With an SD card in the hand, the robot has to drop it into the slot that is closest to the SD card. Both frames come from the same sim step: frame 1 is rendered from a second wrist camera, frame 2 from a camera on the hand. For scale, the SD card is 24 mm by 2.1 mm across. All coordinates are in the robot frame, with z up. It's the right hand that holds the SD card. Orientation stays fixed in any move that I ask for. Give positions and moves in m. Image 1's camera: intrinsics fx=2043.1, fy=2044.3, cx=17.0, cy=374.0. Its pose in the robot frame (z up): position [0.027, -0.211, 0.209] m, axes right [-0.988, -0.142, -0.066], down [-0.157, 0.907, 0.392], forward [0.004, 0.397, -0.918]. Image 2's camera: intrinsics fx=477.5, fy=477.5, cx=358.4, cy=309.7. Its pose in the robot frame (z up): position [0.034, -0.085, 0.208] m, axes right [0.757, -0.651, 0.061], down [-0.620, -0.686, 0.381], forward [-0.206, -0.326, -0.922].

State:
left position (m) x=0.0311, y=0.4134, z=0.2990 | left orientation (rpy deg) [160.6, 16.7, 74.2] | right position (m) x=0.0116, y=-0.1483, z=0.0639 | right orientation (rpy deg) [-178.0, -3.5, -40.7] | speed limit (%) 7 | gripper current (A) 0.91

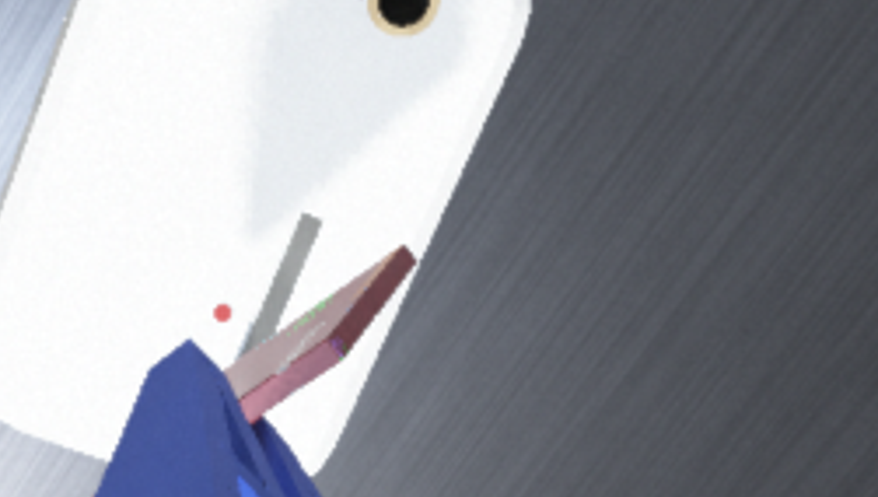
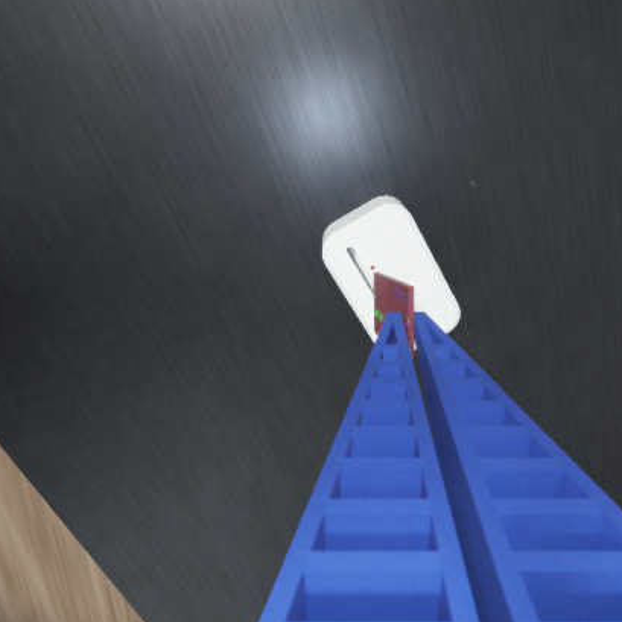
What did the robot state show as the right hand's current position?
x=0.0116, y=-0.1483, z=0.0639
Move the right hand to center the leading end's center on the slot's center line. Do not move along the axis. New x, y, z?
x=0.0131, y=-0.1410, z=0.0639
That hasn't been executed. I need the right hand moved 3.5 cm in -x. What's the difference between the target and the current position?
x=-0.0350, y=0.0000, z=0.0000
